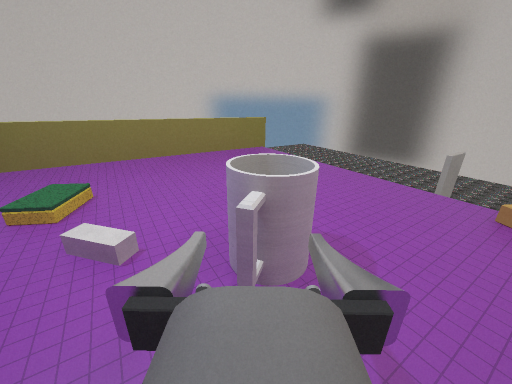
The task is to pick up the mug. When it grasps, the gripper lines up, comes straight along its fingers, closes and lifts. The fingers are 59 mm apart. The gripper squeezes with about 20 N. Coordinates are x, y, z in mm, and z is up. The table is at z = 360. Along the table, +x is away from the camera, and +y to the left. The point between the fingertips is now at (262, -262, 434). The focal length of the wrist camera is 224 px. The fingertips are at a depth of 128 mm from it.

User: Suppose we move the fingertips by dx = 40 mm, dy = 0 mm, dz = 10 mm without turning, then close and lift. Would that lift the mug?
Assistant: Yes.

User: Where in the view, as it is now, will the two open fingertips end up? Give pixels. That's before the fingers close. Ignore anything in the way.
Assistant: (217, 196) and (298, 197)
